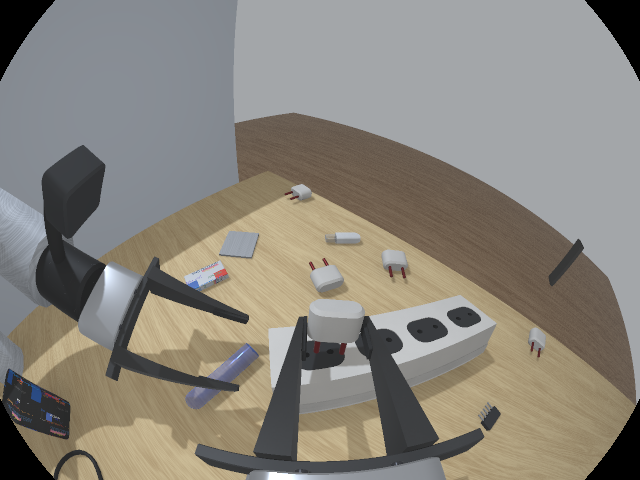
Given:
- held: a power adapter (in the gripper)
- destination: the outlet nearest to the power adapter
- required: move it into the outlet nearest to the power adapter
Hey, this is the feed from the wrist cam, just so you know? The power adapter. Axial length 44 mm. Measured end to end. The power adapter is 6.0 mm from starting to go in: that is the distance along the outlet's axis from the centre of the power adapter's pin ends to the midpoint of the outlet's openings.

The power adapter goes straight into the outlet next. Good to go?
Not yet. Swing the power adapter's back end 6° to the left, pivoting on its tip. Roll it 12° anticlockwise, as seen from its back end. Move the power adapter 8.0 mm to the left and 4.2 mm away from the viewer. Then guide it straight in.

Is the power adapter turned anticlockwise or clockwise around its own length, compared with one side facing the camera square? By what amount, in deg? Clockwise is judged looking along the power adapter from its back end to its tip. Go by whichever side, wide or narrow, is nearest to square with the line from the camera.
Anticlockwise, 11°
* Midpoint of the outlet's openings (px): (318, 353)
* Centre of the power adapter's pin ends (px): (328, 352)
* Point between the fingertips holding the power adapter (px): (333, 321)
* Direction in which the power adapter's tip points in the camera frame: [-0.11, 0.95, 0.30]
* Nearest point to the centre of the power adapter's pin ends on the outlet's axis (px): (318, 348)
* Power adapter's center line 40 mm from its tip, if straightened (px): (331, 310)
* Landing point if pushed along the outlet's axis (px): (328, 357)
